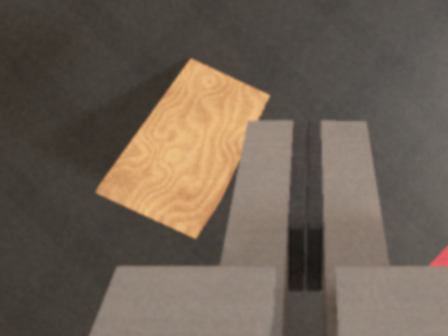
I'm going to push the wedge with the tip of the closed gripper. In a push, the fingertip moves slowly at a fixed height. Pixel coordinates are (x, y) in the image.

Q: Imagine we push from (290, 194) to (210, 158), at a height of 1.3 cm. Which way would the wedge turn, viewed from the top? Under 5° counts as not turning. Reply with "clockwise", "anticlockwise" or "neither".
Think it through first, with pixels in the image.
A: In the image, it goes mostly left.
The center of mass is at (189, 151).
The push's line passes through the center of mass.
Pushing left, through the center of mass, slides it with almost no turn.
Answer: neither
